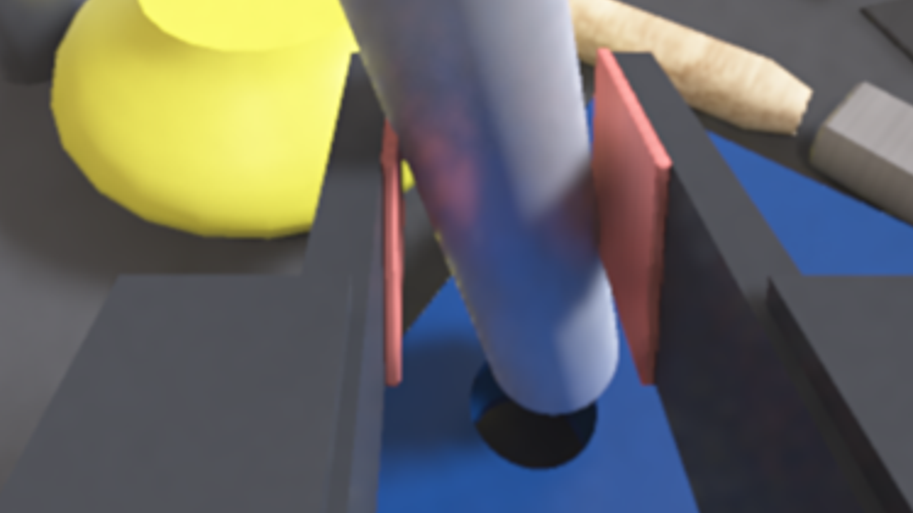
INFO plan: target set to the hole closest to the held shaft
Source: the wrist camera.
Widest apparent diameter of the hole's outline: 133 px
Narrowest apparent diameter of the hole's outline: 121 px
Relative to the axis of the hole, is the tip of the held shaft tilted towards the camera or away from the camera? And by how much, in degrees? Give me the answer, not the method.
Away, 11.5°
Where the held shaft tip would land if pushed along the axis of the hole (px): [547, 384]
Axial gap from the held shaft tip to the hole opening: 10.1 mm
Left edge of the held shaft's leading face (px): [499, 339]
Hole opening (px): [533, 403]
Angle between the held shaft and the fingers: 58.9°
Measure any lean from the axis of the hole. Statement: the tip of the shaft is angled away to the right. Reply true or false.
true
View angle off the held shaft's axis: 20.9°
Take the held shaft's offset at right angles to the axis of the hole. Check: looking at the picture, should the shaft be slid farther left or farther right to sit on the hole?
Farther left
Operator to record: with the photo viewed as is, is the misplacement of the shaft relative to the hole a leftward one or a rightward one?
Rightward
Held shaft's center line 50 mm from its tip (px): [502, 167]
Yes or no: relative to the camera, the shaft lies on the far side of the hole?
Yes
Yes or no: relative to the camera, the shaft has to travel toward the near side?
Yes
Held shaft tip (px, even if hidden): [553, 348]
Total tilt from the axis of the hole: 14.7°
